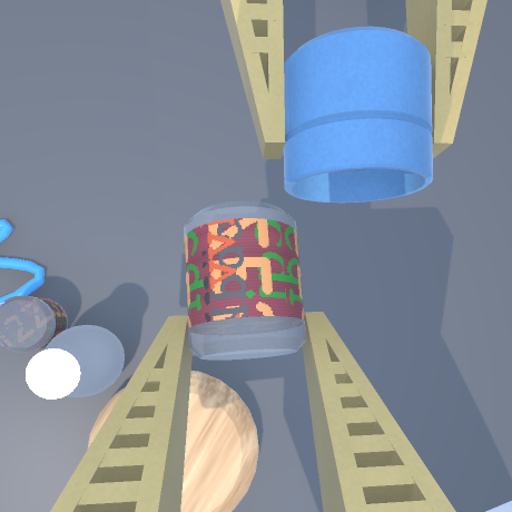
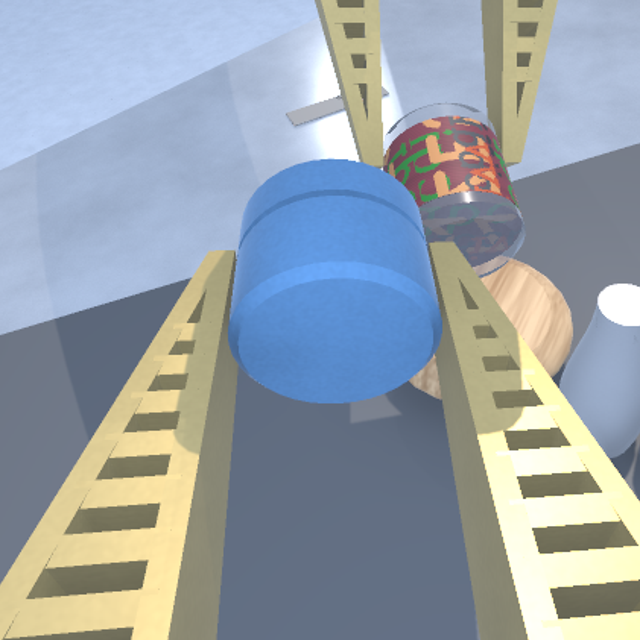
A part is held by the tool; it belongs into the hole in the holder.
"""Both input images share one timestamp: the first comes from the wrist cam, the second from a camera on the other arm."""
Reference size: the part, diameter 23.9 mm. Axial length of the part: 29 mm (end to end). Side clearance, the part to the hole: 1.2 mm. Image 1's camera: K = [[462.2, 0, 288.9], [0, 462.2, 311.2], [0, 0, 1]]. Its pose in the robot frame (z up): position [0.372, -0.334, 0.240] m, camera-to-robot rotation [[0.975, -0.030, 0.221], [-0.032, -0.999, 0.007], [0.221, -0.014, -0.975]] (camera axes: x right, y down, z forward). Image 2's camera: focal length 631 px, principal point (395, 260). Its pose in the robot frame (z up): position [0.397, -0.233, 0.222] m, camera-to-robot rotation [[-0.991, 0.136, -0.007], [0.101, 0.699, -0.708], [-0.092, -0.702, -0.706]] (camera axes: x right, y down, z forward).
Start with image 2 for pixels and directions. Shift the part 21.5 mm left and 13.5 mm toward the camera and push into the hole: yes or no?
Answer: No. Swing the part's tail end 12° away from the camera, pivoting on its leading end. Then make that move, and push it straight in.
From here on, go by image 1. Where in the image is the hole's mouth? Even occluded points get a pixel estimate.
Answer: (356, 187)
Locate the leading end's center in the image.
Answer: (240, 220)
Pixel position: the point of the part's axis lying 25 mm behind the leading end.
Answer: (247, 334)
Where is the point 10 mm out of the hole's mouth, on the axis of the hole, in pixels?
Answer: (358, 238)
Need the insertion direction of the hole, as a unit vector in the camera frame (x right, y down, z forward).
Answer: [-0.03, -1.00, -0.02]
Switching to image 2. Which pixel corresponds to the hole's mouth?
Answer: (332, 232)
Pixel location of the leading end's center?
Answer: (463, 253)
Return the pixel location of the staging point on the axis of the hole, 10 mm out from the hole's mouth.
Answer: (331, 195)
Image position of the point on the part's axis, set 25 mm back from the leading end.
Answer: (439, 155)
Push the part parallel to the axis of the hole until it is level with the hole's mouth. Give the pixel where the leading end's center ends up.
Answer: (467, 270)
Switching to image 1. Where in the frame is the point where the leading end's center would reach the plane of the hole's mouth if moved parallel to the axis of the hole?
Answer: (239, 199)
